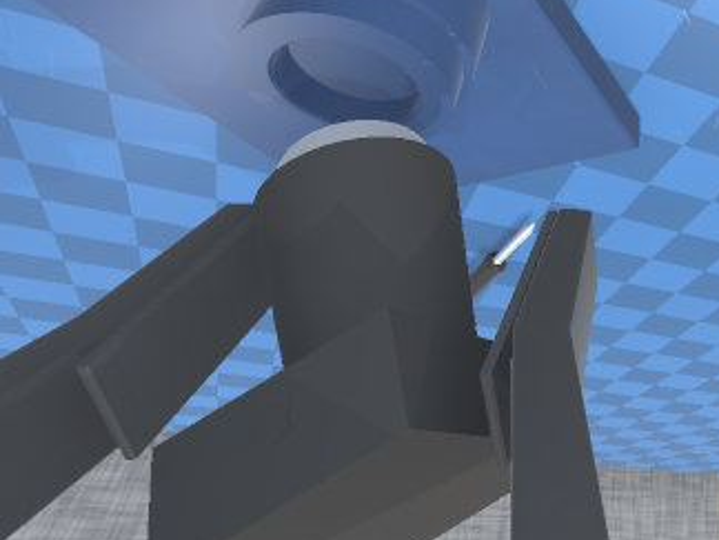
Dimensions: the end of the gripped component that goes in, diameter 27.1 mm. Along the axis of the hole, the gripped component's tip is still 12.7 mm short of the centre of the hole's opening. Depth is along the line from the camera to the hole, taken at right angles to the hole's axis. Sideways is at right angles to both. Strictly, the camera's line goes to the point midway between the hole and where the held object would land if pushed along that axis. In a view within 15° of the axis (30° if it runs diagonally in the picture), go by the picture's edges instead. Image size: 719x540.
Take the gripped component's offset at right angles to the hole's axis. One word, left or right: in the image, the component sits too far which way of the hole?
right
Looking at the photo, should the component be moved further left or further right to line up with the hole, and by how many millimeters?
Further left, 6.9 mm
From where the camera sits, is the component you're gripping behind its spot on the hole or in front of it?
Behind
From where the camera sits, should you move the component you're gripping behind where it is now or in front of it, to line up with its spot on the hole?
In front
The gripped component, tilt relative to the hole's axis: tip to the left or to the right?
left
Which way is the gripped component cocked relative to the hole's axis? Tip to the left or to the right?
left
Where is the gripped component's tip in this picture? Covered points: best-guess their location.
[356, 164]
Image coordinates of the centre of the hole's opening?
[347, 88]
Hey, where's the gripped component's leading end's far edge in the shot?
[344, 205]
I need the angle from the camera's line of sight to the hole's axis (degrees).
54°
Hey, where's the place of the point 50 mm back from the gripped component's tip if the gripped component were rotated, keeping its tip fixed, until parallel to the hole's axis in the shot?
[245, 446]
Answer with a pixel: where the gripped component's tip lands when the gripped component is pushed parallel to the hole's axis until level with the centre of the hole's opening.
[376, 114]
